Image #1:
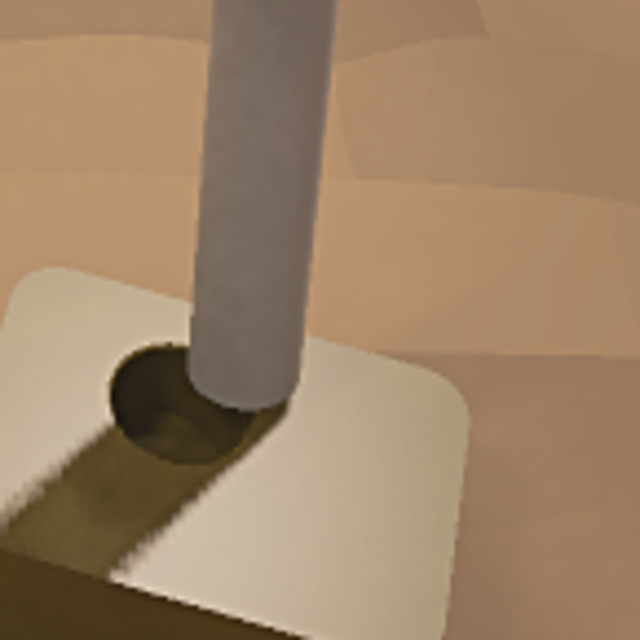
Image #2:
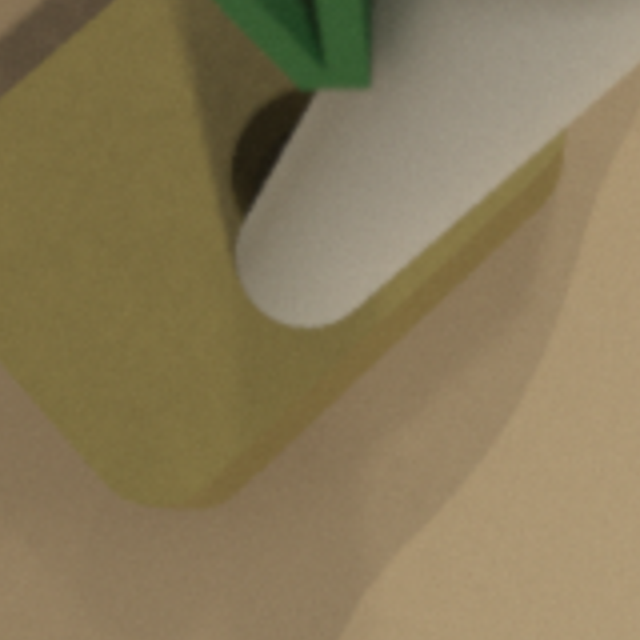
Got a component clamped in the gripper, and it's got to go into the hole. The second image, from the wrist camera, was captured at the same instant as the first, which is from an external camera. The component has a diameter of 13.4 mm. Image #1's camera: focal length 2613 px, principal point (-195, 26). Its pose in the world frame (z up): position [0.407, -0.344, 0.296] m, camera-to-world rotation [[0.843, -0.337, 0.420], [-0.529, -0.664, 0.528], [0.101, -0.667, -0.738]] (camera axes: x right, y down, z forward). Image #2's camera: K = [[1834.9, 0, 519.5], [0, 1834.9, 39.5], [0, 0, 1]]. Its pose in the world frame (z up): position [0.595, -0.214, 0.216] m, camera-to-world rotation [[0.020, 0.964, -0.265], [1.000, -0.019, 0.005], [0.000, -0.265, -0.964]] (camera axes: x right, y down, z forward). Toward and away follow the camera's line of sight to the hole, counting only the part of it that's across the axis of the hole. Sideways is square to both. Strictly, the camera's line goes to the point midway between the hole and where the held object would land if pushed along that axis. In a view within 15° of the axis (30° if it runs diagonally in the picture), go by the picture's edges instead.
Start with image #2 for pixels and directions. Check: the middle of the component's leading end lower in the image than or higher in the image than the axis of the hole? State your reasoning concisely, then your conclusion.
Leading end at (307, 256), hole at (316, 168)
Gap along the axis ≈ 1.8 mm
Pushed straight in, it lands at (309, 258)
Its miss has a component of 90.0 px down in the image
Scale that way ≈ 10.3 px/mm
Offset = 90.0 / 10.3 = 8.7 mm
=> Lower

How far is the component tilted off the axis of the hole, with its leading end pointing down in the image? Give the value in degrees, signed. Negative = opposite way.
1

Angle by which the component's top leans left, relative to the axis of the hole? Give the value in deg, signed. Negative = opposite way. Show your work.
Leading end at (307, 256)
50 mm back along its center line: (402, 139)
If it were straight, that would be at (225, 145)
The difference has a component of 174.4 px right
At about 14.55 px/mm, that's 174.4 / 14.55 = 12.0 mm
Its top leans asin(12.0 / 50) = 14° that way, so its leading end points left
=> -14
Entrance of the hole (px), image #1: (180, 403)
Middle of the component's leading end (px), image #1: (243, 369)
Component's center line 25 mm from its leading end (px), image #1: (257, 212)
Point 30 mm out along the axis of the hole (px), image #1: (236, 252)
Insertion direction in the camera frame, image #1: [-0.10, 0.67, 0.74]
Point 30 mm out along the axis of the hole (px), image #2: (277, 95)
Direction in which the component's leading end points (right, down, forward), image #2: [-0.24, 0.27, 0.93]
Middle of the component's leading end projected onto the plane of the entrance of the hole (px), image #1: (240, 378)

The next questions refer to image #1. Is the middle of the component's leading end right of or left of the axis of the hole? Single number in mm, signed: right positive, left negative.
5.5

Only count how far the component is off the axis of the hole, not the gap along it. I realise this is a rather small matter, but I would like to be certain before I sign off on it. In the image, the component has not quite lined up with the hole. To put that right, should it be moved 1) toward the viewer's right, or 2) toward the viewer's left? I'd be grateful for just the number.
2

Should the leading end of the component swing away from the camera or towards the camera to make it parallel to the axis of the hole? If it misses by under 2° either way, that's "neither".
Away

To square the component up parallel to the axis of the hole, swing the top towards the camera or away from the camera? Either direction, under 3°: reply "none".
Towards

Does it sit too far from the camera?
Yes.

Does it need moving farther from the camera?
No.
